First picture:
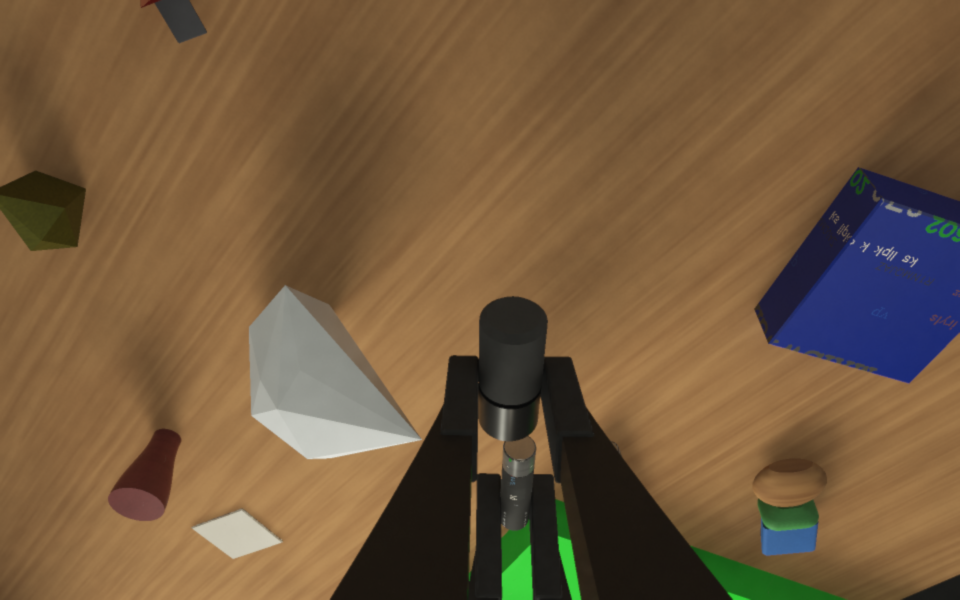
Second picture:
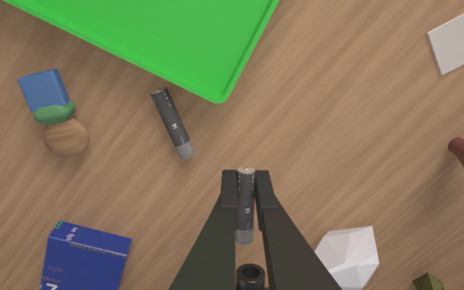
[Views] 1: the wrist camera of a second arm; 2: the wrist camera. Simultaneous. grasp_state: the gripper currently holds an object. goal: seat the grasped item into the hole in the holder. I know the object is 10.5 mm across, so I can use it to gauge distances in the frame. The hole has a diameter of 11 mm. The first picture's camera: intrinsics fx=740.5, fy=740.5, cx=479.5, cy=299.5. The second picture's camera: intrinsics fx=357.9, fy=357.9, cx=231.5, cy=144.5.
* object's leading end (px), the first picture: (519, 446)
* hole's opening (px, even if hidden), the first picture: (508, 417)
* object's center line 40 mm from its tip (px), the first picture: (514, 511)
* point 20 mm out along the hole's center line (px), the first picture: (506, 457)
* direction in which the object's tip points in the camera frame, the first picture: [0.01, -0.71, -0.70]
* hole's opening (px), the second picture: (250, 272)
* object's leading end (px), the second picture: (244, 240)
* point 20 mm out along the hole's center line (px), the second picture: (251, 243)
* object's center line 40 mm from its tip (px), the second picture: (246, 176)
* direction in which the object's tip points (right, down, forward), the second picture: [-0.02, 0.96, 0.29]
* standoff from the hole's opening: 19.3 mm
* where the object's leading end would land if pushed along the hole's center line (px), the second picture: (243, 268)
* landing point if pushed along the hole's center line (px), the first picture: (522, 408)
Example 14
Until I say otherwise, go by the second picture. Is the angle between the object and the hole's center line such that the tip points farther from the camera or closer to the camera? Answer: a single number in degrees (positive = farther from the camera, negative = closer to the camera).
-1
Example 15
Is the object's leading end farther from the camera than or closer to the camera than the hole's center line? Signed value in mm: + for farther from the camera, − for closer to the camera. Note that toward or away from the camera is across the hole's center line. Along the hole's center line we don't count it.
3.3
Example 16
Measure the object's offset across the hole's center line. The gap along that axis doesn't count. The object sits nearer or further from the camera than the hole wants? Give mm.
Further, 3.3 mm.
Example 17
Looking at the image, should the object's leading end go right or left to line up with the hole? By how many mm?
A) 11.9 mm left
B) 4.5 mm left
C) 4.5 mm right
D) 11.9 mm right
C
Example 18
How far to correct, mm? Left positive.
-4.5 mm
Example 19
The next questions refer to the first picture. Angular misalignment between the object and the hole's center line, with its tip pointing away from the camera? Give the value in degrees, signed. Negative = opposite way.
-1
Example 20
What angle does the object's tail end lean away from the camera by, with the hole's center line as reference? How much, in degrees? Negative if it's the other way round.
1
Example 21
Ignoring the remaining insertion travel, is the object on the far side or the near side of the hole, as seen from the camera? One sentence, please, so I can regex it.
It is on the far side.
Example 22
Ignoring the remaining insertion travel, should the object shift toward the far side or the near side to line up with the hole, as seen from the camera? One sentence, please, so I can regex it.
It should shift toward the near side.
